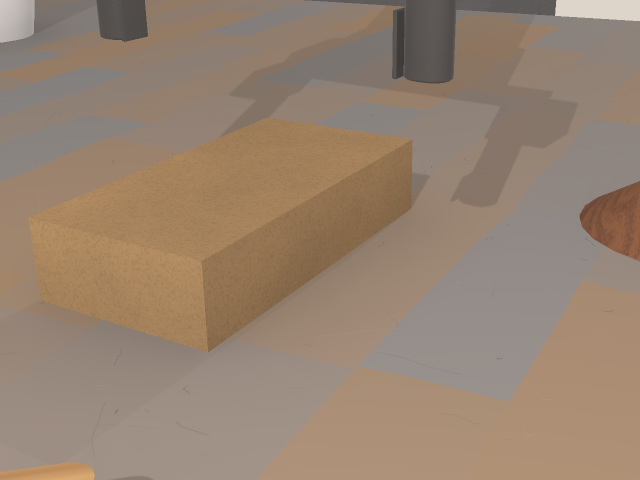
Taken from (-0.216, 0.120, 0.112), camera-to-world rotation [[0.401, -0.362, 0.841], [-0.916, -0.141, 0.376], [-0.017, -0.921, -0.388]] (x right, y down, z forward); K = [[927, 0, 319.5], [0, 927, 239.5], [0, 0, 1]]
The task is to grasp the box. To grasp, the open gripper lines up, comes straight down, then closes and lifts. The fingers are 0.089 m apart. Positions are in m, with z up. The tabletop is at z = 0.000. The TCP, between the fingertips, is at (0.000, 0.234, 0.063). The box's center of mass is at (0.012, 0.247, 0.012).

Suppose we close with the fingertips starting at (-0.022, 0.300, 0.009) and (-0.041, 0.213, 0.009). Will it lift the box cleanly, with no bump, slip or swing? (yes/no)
yes
